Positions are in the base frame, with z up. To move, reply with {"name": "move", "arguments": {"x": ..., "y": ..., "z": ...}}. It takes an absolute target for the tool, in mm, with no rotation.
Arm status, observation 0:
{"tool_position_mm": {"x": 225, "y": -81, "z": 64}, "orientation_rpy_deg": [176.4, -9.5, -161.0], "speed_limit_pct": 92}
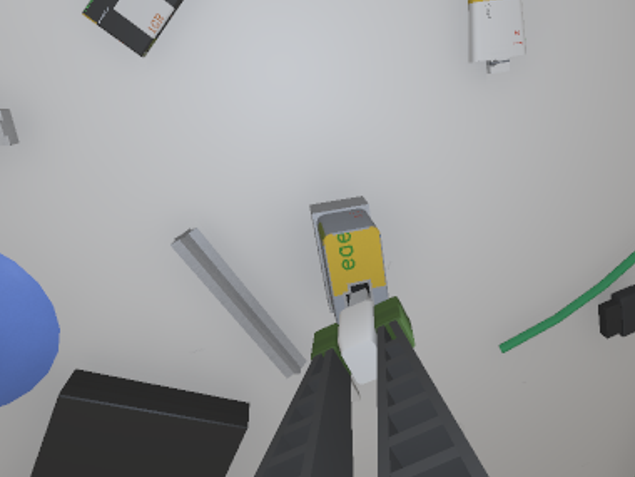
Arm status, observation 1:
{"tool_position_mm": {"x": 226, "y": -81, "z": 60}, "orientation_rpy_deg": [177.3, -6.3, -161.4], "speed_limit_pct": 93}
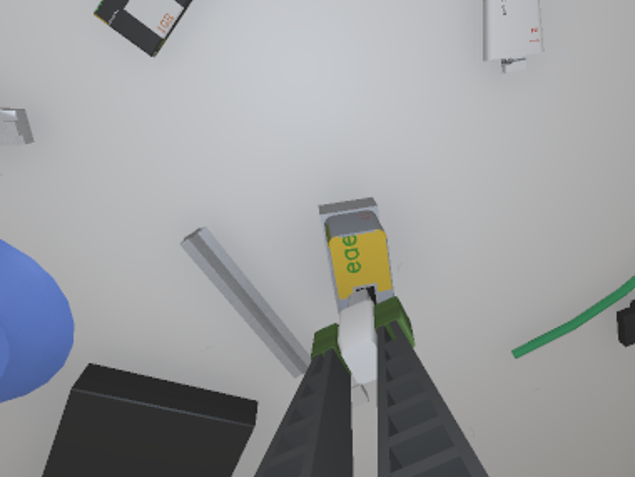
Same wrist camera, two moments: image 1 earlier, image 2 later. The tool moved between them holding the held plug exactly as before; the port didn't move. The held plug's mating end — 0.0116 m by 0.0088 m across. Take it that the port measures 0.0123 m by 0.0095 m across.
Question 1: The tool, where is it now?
{"x": 226, "y": -81, "z": 60}
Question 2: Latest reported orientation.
[177.3, -6.3, -161.4]
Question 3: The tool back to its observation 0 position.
{"name": "move", "arguments": {"x": 225, "y": -81, "z": 64}}
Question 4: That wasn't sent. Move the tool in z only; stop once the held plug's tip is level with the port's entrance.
{"name": "move", "arguments": {"x": 226, "y": -81, "z": 59}}
